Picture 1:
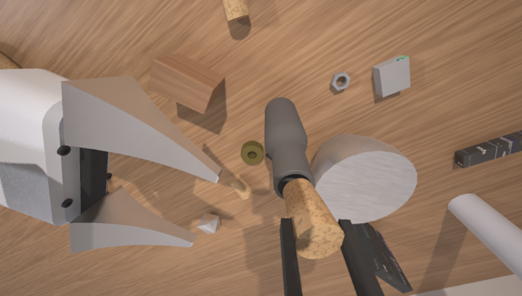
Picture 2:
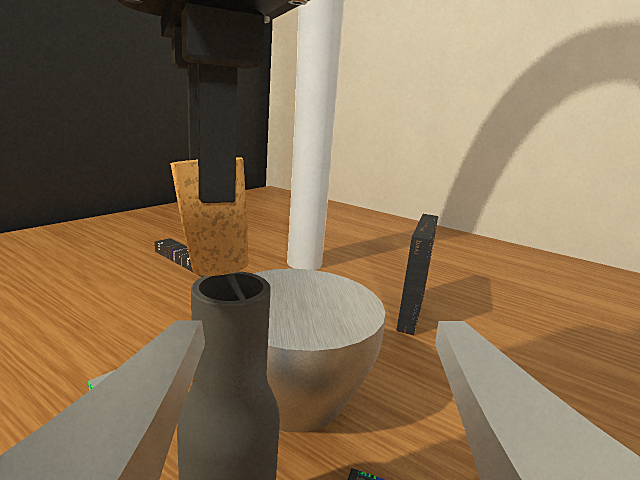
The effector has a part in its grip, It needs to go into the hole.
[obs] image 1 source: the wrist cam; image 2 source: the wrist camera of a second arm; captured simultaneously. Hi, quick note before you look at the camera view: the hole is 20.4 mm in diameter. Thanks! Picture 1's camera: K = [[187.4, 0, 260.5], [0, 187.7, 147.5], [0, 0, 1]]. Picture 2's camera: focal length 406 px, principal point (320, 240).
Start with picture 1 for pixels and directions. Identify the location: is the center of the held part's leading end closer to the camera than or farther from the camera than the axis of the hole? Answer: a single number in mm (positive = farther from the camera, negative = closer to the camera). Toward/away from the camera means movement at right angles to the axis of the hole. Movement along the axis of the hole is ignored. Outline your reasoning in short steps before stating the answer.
Picture 1: leading end at (297, 191), hole at (294, 186)
Picture 2: leading end at (220, 266), hole at (231, 286)
Let g be the gap along the axis, d the offset away from picture 1's camera, and s the offset to the right in picture 1
s ≈ 1.5 mm
In picture 1 it looks 2.6 mm out along the axis: 0.69 g + 0.72 d - 0.01 s = 2.6
In picture 2 it looks -3.4 mm across the axis (right is positive): 0.9 d - 0.43 s = -3.4
Solving: g = 7.0 mm, d = -3.1 mm
Answer: -3.1

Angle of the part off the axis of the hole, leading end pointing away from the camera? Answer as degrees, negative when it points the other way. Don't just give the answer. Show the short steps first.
If it were straight, the part would be seen about 45° from end-on
It's seen about 42° from end-on
Its back end leans 45 - 42 = 3° closer to the camera, so its leading end points farther from the camera
Answer: 3

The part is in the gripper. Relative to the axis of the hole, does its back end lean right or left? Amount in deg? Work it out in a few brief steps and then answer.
Leading end at (297, 191)
30 mm back along its center line: (317, 236)
If it were straight, that would be at (308, 241)
The difference has a component of 9.7 px right
At about 2.37 px/mm, that's 9.7 / 2.37 = 4.1 mm
Its back end leans asin(4.1 / 30) = 8° that way, so its leading end points left
Answer: Right, 8 deg

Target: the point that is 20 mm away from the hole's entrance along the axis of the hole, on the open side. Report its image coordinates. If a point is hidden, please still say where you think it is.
(299, 213)

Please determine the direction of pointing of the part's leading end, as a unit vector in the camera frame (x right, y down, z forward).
[-0.10, -0.43, 0.90]

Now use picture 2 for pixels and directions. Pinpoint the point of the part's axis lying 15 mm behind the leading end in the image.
(215, 220)

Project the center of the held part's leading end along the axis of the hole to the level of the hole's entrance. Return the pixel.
(220, 286)

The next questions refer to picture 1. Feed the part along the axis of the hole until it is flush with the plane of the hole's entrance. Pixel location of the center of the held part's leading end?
(296, 182)
